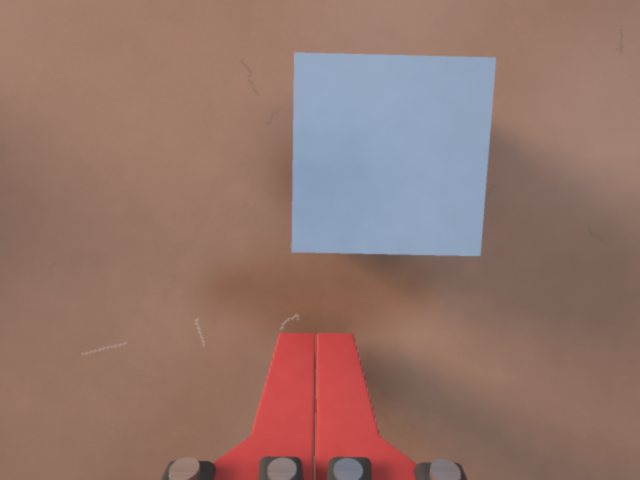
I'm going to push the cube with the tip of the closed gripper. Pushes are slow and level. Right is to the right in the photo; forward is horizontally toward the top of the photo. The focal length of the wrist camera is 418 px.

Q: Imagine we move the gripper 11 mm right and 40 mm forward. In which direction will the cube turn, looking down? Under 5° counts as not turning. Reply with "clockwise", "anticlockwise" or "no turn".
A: no turn

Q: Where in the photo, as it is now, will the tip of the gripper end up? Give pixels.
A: [361, 199]

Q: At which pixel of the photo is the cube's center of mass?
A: [376, 161]

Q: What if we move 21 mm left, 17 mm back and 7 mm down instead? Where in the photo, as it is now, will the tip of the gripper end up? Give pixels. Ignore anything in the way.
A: [242, 395]

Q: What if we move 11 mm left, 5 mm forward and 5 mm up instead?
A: [271, 340]
